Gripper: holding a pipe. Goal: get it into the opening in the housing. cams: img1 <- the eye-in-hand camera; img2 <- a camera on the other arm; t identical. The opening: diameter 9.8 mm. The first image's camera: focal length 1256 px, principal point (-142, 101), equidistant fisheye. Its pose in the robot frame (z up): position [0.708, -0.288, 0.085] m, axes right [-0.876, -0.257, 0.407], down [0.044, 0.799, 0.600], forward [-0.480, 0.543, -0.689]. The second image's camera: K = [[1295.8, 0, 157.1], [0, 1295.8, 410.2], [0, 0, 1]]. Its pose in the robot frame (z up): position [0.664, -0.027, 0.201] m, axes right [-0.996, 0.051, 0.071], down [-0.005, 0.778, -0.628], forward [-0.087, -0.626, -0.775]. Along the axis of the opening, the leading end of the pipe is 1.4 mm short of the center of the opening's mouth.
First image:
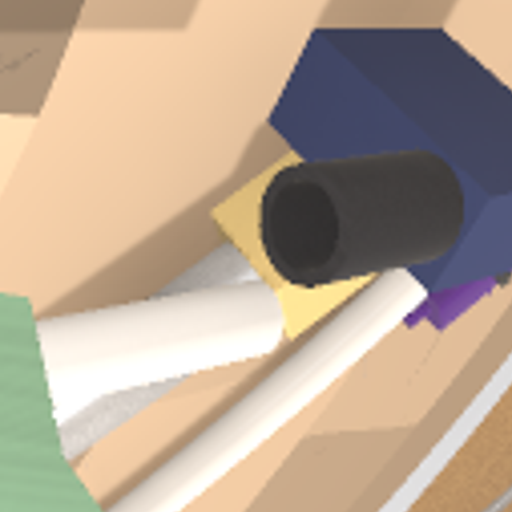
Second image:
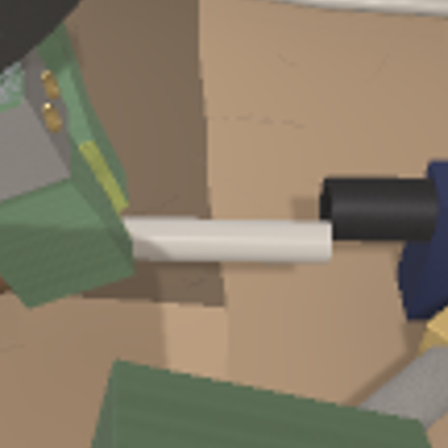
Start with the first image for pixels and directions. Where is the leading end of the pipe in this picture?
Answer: (256, 317)

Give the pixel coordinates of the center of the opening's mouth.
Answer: (303, 225)

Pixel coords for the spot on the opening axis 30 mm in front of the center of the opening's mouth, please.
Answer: (84, 260)

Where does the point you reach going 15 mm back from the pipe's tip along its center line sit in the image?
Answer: (155, 339)

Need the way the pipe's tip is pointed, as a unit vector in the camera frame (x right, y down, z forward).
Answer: [0.87, -0.05, 0.48]

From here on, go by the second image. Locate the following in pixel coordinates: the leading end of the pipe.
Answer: (327, 242)

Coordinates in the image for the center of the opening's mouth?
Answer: (325, 208)

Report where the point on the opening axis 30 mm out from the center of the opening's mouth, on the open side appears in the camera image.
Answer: (178, 205)

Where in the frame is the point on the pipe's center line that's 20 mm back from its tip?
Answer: (226, 240)

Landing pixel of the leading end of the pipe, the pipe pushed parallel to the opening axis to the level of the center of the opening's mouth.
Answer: (334, 242)

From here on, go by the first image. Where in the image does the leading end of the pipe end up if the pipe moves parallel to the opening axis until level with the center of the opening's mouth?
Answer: (264, 315)

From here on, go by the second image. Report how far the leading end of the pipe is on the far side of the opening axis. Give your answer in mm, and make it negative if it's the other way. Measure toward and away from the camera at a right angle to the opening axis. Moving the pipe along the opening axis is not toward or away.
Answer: -10

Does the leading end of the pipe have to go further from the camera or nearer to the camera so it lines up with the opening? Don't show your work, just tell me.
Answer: further

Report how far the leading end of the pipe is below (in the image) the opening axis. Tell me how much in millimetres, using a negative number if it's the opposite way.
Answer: +7
